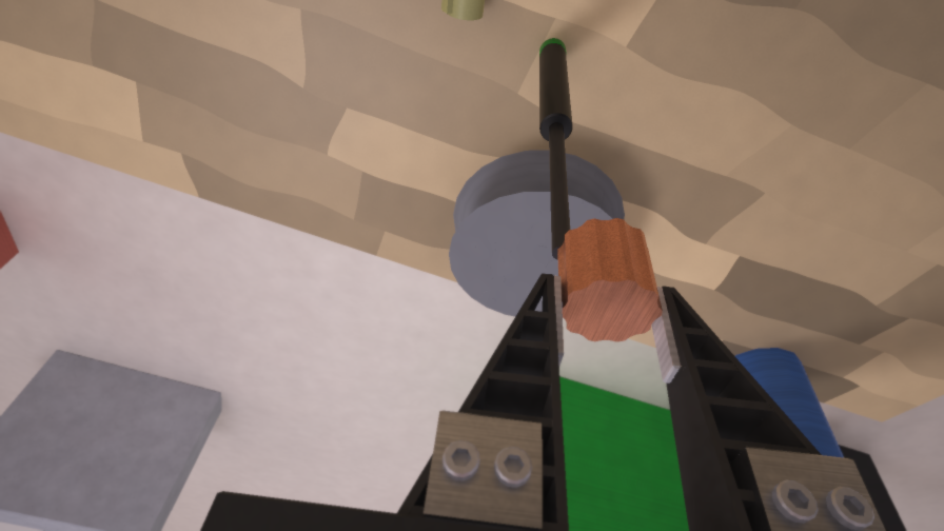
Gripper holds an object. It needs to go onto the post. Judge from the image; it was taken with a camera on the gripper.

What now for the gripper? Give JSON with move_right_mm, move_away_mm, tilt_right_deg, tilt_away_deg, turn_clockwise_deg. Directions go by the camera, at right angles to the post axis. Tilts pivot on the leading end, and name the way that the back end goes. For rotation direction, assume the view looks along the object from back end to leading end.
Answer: {"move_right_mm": -9.9, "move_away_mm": -0.4, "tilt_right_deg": 0, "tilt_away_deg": 0, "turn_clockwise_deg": 0}
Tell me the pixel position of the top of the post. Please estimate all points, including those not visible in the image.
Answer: x=561, y=253
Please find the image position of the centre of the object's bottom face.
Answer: x=602, y=251
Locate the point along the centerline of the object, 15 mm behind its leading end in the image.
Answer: x=607, y=295
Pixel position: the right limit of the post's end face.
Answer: x=572, y=252
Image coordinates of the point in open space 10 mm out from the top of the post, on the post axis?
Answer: x=563, y=281
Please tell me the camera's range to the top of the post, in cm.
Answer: 12.7 cm
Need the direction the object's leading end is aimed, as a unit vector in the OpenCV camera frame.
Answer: [0.10, -0.70, 0.70]
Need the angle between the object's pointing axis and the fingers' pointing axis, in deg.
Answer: 0.0
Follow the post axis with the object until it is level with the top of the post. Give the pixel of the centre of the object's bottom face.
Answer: x=601, y=250
